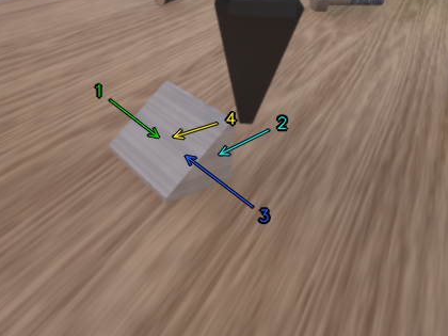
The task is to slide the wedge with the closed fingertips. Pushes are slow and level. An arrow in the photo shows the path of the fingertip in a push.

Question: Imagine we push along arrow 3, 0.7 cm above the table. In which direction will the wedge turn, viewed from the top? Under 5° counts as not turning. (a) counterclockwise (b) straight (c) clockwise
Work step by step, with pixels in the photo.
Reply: The push goes from [252, 206] to [186, 156].
In the photo, it goes mostly left.
The center of mass is at [175, 141]. Projected to the push's height, it's at [175, 147].
The push's line passes through the center of mass.
Pushing left, through the center of mass, slides it with almost no turn.
Answer: b
